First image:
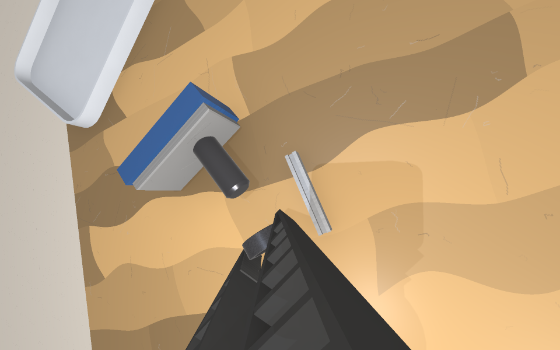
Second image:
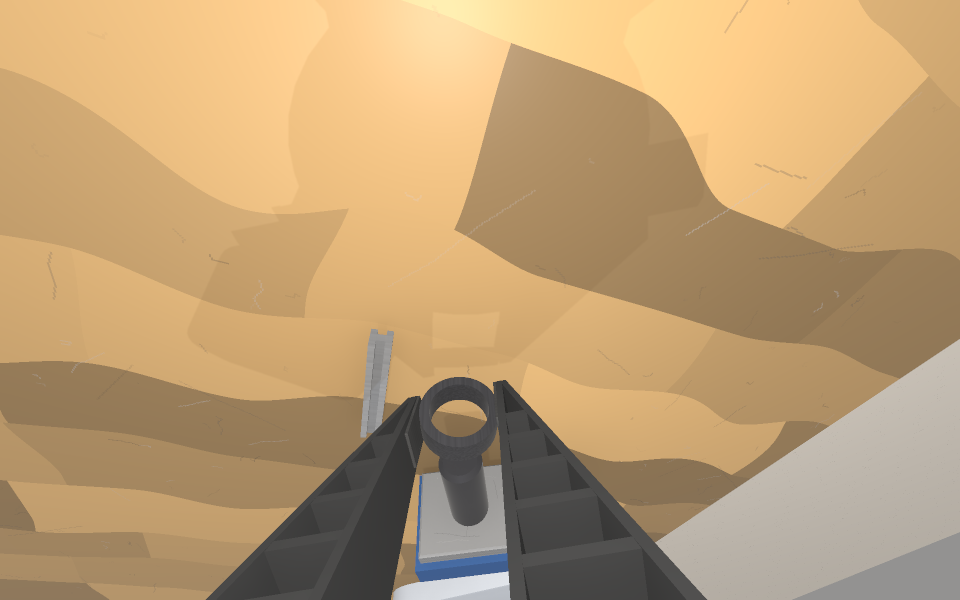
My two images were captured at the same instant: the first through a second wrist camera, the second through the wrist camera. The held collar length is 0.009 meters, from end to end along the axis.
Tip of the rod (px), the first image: (239, 191)
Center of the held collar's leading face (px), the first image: (262, 233)
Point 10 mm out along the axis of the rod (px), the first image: (249, 203)
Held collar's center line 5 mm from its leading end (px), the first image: (266, 240)
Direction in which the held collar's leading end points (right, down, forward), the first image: [-0.52, -0.80, 0.31]
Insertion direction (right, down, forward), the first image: [-0.62, -0.73, 0.27]
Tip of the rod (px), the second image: (459, 458)
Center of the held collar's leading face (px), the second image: (459, 424)
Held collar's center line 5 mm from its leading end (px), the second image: (459, 416)
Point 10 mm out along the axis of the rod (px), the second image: (457, 445)
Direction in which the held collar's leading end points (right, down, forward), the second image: [-0.04, 0.75, 0.66]
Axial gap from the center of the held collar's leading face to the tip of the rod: 30 mm
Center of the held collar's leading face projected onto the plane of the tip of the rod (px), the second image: (467, 468)
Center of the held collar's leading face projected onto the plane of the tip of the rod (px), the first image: (233, 194)
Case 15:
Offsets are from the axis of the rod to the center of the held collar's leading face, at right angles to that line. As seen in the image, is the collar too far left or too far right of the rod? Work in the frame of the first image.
Too far left
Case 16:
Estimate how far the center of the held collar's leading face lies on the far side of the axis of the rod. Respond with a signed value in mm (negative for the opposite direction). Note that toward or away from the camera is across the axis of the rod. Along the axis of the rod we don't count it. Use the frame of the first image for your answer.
-3
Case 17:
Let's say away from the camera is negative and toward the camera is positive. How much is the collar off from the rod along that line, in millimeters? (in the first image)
+3 mm
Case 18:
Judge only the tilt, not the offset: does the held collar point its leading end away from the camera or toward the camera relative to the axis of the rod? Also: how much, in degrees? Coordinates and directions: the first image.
Away, 1°
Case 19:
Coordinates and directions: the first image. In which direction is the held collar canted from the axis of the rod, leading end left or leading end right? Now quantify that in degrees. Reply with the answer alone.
Right, 7°
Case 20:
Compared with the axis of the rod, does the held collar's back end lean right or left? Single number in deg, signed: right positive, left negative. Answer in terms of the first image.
-7
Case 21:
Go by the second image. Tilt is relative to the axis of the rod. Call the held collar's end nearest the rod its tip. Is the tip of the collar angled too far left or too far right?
Too far left
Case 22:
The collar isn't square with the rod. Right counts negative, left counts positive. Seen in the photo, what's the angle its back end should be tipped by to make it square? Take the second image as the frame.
6°
